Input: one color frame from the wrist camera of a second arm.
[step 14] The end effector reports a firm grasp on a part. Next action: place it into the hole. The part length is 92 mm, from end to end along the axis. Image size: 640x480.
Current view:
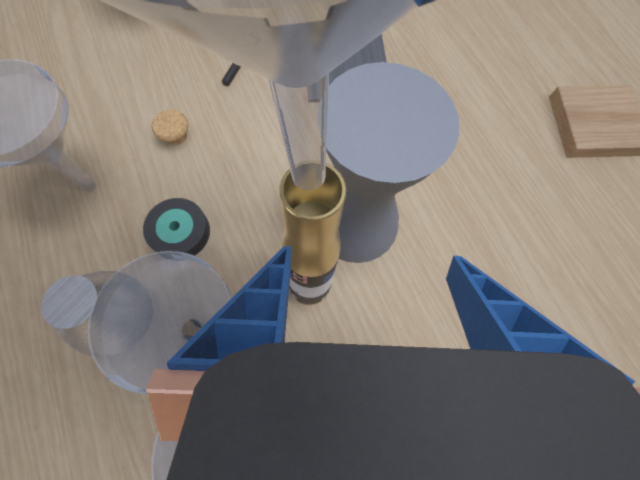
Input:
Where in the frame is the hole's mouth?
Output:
[312, 189]
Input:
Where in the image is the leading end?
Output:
[308, 175]
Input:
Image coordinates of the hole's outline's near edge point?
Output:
[312, 216]
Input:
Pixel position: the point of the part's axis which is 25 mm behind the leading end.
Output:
[303, 124]
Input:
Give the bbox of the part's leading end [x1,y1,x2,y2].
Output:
[292, 161, 325, 190]
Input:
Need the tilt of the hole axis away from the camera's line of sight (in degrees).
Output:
27
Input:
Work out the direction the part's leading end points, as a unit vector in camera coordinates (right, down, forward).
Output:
[0.02, 0.32, 0.95]
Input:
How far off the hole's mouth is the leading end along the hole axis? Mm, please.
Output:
15 mm
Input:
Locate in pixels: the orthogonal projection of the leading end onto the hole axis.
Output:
[313, 166]
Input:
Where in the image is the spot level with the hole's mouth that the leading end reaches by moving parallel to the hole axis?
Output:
[308, 197]
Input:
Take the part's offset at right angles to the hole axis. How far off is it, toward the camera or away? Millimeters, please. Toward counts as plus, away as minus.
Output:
+3 mm
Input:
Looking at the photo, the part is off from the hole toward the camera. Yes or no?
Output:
Yes
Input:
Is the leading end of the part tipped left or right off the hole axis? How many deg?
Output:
3 degrees right
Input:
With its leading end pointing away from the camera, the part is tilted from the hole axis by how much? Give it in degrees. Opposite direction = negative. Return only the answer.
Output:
1
